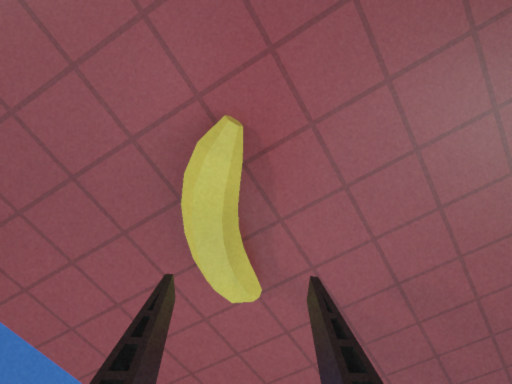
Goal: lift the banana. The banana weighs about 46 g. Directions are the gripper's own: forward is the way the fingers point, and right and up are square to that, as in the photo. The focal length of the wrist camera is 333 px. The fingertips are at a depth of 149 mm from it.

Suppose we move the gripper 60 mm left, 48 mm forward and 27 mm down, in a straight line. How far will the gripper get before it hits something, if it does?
About 44 mm

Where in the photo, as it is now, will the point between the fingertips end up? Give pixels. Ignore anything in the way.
[143, 264]

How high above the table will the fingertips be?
2 mm

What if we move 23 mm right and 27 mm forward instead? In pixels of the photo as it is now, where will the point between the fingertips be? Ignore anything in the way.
[286, 251]

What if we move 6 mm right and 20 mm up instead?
[256, 251]
